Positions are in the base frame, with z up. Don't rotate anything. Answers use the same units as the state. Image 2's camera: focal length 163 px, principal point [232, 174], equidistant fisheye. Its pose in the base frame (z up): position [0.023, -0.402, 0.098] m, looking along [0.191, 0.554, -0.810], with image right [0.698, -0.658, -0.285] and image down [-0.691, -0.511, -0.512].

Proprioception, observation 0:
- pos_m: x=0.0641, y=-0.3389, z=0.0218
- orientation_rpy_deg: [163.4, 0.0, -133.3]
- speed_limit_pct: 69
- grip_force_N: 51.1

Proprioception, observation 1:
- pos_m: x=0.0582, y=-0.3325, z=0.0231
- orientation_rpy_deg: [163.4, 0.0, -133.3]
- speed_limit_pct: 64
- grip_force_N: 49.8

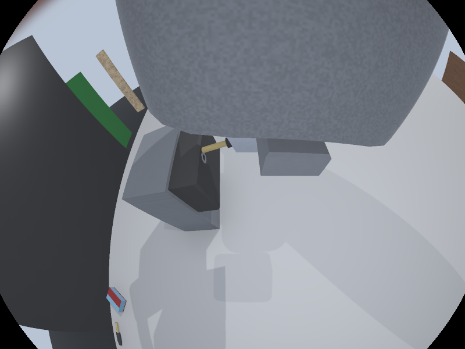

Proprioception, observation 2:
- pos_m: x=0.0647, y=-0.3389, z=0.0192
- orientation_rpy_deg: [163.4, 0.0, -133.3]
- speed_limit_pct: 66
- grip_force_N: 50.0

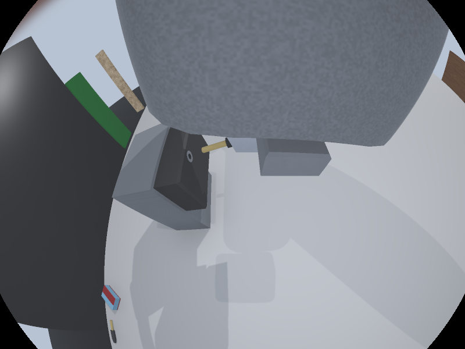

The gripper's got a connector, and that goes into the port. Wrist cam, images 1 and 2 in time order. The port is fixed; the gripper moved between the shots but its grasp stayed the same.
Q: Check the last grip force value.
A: 50.0 N
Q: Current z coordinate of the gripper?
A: 0.0192 m
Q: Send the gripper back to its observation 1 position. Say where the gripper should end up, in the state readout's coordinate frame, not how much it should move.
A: x=0.0582, y=-0.3325, z=0.0231
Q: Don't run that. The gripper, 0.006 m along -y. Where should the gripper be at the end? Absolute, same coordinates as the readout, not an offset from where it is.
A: x=0.0647, y=-0.3449, z=0.0192
